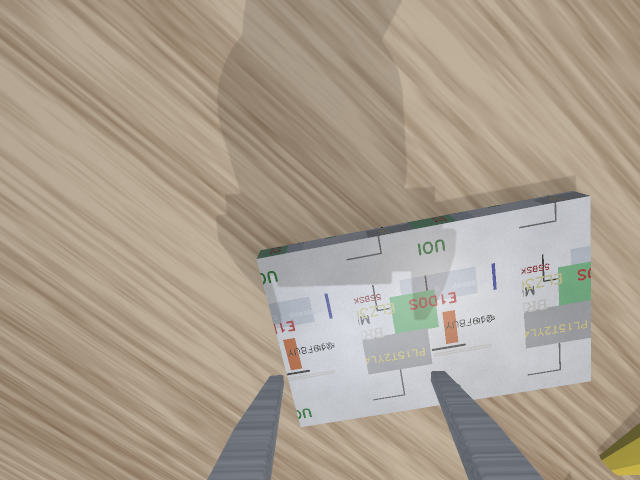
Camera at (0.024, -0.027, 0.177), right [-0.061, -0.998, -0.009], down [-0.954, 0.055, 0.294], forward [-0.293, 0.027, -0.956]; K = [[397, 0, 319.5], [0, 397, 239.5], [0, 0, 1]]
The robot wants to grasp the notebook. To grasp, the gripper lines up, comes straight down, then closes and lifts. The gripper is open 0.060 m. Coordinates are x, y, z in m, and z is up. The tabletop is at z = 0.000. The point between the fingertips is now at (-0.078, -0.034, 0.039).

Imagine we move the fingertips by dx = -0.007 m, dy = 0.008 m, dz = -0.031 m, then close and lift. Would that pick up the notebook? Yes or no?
No

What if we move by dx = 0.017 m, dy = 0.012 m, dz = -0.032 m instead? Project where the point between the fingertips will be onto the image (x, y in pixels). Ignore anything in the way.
(325, 306)

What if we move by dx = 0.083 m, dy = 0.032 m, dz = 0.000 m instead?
(256, 178)

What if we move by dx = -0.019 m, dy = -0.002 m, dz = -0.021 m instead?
(358, 383)

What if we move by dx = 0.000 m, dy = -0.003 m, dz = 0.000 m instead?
(364, 377)
